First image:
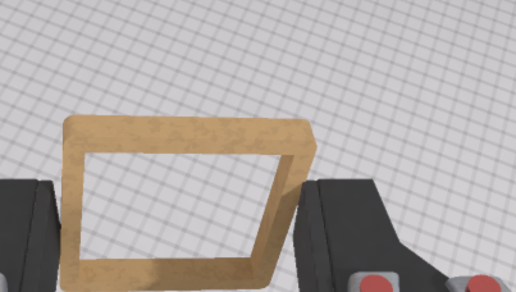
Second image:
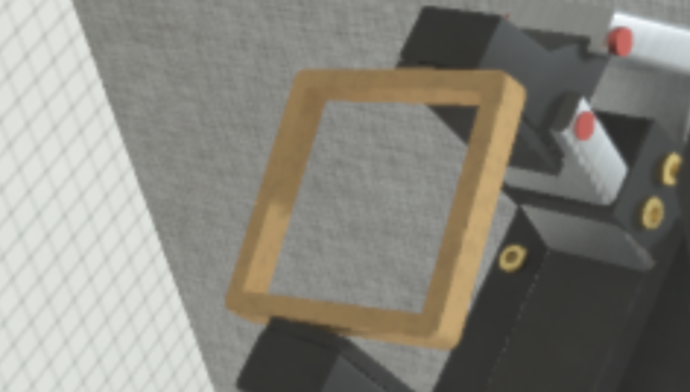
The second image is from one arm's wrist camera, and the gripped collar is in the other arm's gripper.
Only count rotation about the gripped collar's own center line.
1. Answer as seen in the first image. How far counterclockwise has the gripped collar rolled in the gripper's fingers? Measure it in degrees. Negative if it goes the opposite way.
-7.0
